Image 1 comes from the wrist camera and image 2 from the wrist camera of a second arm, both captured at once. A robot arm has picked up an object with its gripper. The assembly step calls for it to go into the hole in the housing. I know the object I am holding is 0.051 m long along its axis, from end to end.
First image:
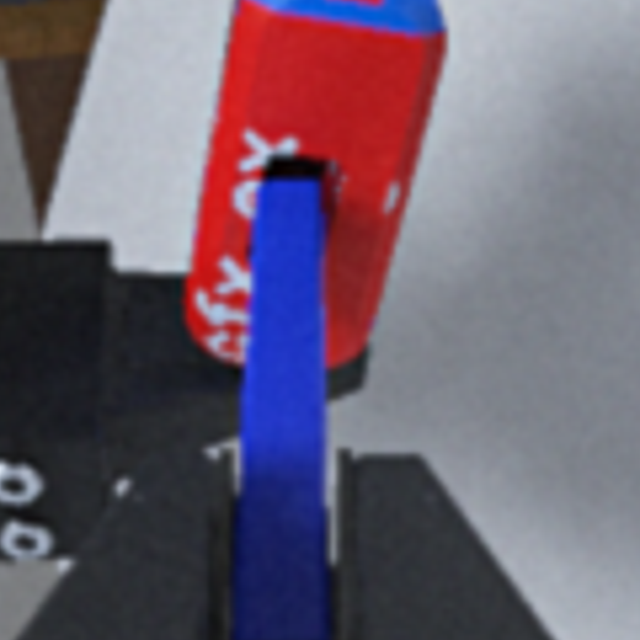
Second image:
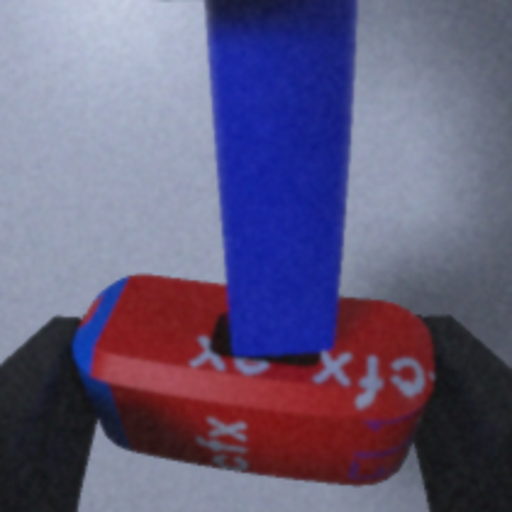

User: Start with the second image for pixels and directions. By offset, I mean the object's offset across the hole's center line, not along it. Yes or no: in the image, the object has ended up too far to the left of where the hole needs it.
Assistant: No

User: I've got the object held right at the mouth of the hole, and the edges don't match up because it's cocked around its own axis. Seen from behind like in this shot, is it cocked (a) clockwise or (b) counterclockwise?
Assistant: b

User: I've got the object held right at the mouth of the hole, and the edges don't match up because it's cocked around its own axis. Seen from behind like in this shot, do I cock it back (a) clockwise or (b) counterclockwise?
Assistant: a

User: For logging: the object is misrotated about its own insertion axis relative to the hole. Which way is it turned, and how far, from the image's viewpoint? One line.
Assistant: counterclockwise 13 degrees
